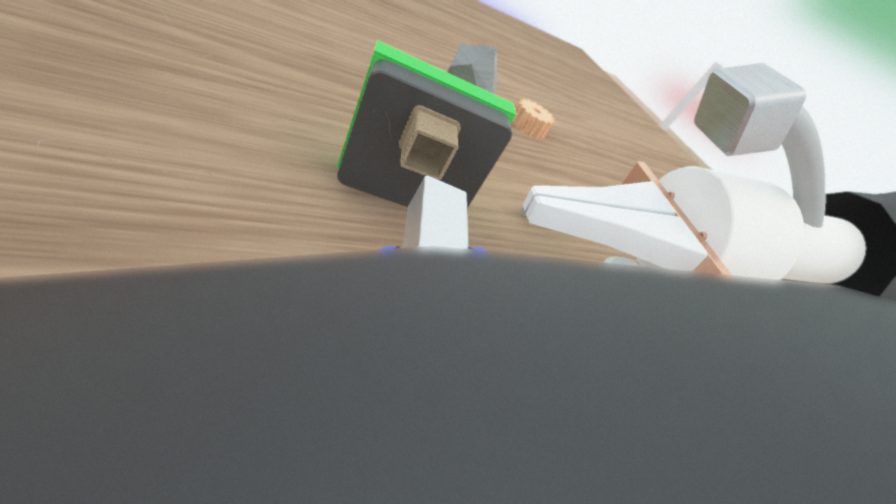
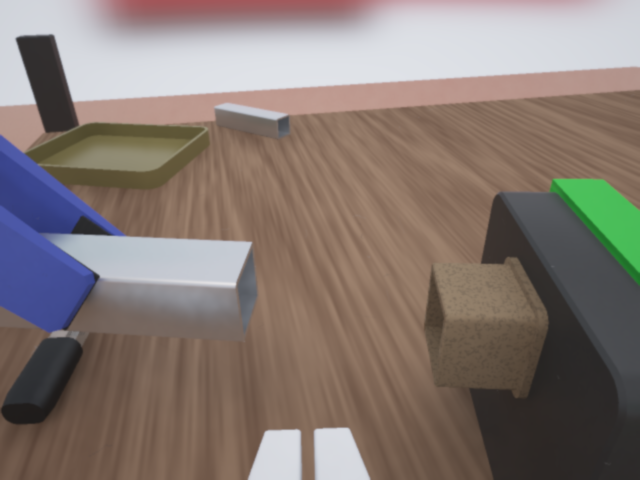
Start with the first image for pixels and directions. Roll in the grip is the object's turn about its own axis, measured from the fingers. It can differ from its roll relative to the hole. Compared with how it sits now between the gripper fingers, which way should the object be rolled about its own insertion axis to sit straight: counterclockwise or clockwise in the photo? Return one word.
counterclockwise

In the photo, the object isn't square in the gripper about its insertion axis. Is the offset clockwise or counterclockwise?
Clockwise

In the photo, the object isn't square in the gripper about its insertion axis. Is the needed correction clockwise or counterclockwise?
Counterclockwise

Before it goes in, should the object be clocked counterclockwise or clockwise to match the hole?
counterclockwise

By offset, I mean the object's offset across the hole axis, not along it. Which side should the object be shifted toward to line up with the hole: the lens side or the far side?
the far side

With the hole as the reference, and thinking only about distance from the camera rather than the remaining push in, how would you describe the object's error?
Closer to the camera than the target

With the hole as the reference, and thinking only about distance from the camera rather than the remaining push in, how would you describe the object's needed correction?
Further from the camera

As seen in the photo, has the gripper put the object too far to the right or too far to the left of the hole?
It has put it too far to the right.

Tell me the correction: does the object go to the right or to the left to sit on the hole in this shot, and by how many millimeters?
To the left, 4.3 millimeters

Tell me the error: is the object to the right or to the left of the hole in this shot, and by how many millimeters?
To the right, 4.3 millimeters
